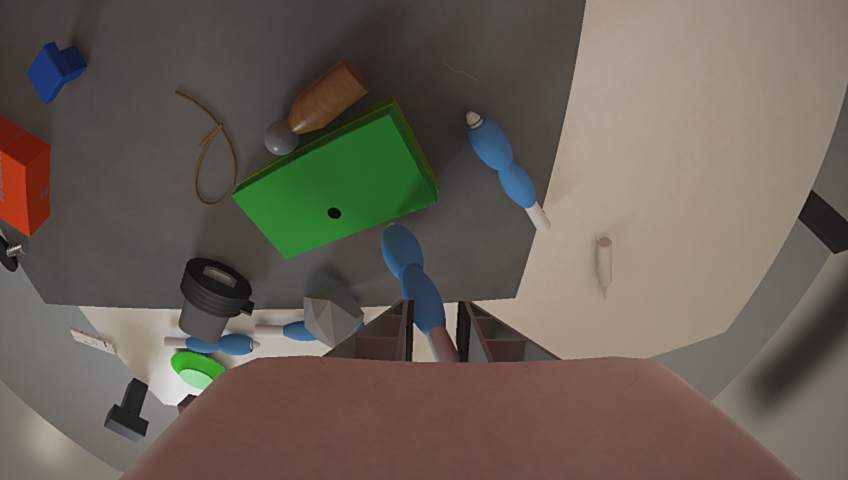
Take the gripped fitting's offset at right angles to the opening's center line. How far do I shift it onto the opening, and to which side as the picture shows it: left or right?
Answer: 30.9 mm to the left
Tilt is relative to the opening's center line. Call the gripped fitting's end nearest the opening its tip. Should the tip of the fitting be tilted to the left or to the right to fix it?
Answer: The tip should be tilted to the right.
